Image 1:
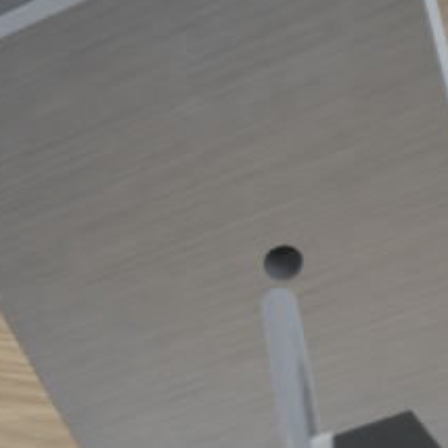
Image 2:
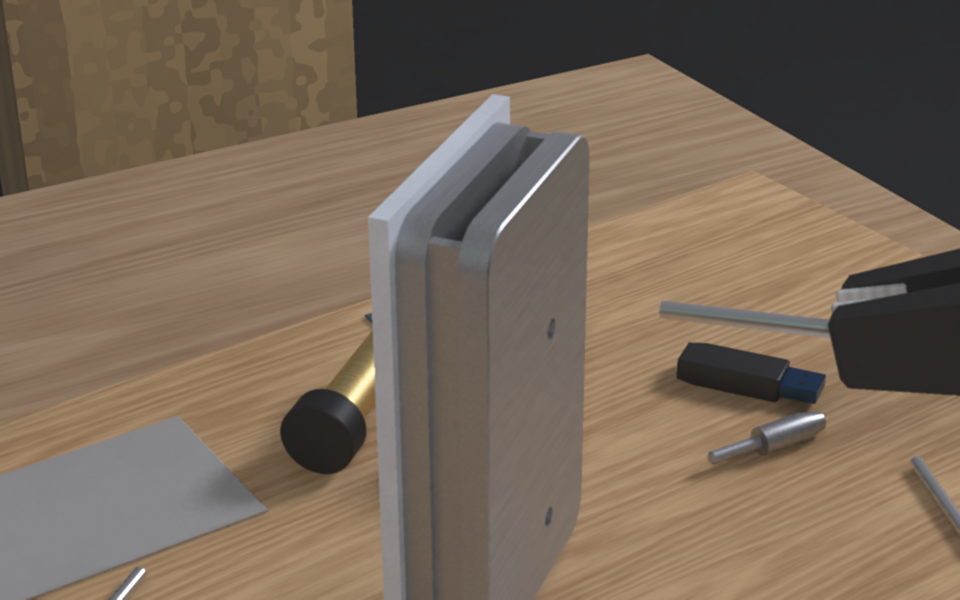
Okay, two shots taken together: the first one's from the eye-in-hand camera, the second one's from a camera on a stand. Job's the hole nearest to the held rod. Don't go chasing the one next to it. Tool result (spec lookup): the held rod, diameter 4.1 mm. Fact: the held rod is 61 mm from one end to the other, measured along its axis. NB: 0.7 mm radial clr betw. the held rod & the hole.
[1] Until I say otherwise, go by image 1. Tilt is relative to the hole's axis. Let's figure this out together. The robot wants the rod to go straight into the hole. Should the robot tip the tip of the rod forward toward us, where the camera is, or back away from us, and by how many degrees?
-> Forward toward us, 3 degrees.

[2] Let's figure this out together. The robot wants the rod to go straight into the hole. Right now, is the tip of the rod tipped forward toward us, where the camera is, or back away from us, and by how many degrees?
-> Back away from us, 3 degrees.

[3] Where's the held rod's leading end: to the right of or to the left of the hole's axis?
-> left

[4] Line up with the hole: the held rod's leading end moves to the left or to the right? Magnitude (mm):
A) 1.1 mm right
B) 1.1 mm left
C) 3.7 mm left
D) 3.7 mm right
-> A

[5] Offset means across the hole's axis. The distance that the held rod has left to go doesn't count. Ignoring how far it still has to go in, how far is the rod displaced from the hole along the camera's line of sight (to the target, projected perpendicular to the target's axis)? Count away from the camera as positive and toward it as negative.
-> -10.1 mm

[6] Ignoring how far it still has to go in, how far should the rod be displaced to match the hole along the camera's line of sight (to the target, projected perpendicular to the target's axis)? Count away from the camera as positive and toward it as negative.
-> +10.1 mm

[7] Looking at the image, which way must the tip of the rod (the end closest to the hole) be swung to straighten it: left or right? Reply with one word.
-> right

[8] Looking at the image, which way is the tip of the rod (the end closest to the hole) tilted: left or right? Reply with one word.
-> left
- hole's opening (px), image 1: [283, 263]
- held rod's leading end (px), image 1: [279, 303]
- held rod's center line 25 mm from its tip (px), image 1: [299, 425]
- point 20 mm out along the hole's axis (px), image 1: [293, 345]
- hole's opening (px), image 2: [551, 329]
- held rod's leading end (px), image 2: [661, 309]
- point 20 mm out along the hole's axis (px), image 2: [632, 345]
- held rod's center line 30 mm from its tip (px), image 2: [792, 324]
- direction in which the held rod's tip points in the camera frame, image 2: [-0.94, -0.11, 0.32]
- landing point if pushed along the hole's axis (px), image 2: [553, 289]
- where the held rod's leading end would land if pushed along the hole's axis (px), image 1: [267, 196]

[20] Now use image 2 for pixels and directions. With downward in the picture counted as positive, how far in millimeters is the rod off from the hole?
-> -9.2 mm

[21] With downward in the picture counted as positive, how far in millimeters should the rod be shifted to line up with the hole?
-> +9.2 mm
